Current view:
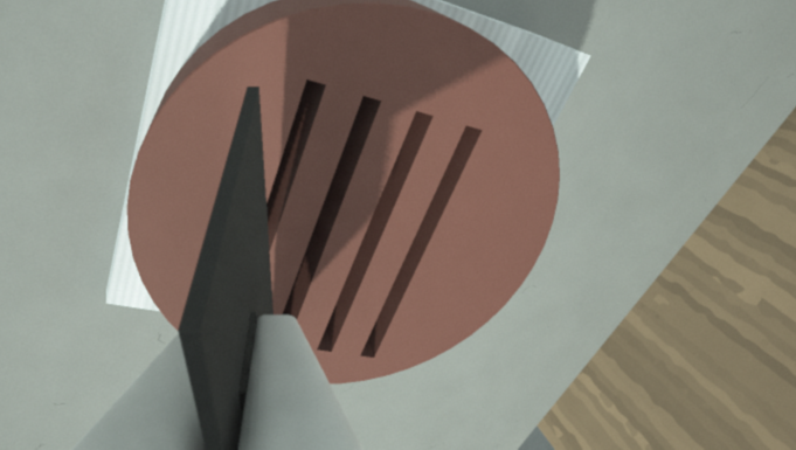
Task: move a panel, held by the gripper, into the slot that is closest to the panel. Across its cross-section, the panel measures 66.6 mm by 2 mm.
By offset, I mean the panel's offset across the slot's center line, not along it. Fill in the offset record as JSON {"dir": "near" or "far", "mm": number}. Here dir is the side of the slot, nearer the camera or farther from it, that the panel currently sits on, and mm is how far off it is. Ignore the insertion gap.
{"dir": "near", "mm": 3.5}

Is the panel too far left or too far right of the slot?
left

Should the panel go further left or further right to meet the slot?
right

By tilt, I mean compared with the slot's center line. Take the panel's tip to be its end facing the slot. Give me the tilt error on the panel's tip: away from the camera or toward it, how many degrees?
Toward the camera, 9°

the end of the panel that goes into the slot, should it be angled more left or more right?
left

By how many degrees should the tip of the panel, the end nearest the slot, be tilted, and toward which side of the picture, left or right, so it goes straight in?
8° to the left

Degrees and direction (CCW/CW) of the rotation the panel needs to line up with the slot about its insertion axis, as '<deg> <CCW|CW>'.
18 CW

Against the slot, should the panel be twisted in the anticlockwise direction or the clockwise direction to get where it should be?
clockwise
